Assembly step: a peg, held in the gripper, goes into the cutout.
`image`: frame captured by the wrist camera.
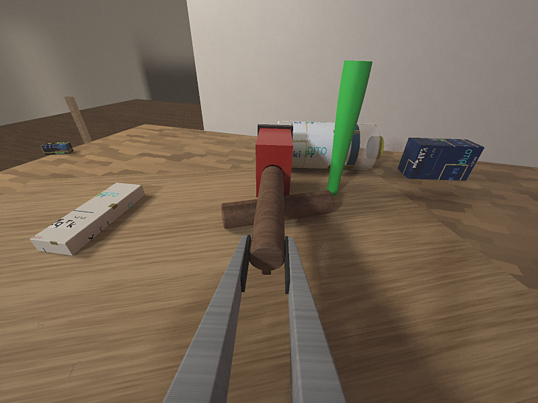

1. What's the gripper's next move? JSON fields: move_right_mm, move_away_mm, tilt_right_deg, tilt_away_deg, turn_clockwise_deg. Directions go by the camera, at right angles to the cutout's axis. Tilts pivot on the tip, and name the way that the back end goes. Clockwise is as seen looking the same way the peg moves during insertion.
{"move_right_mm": 0.4, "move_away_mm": 0.1, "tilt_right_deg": 0, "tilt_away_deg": 0, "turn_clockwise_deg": 0}
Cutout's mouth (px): (272, 175)
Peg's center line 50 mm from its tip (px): (270, 203)
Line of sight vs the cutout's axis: 26°
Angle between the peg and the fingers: 0°
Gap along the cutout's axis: 1.7 mm
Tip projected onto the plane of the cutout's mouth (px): (272, 175)
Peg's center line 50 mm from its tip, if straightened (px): (270, 203)
